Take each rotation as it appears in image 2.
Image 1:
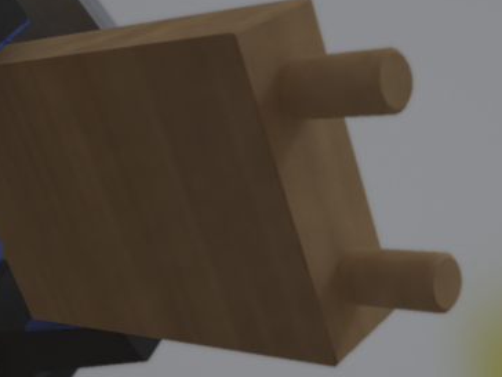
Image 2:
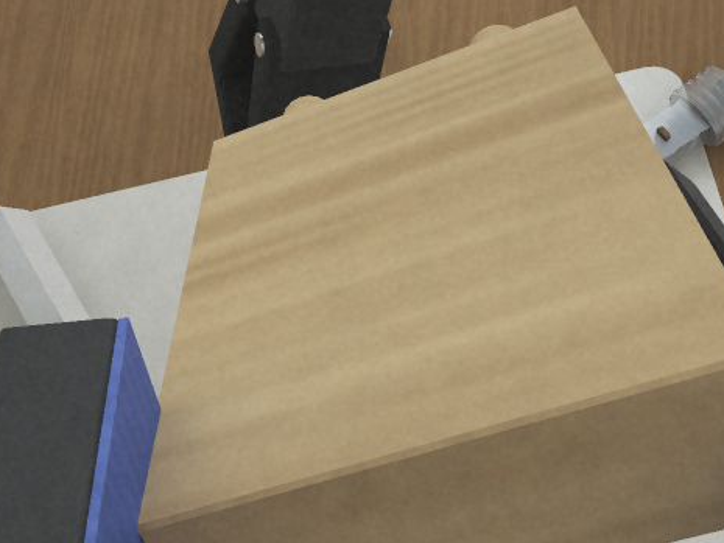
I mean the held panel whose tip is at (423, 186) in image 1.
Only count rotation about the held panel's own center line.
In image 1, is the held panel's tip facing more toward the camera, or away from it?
Toward
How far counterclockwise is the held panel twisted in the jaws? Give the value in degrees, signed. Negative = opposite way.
14.2
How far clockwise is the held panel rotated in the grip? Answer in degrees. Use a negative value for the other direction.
-14.2
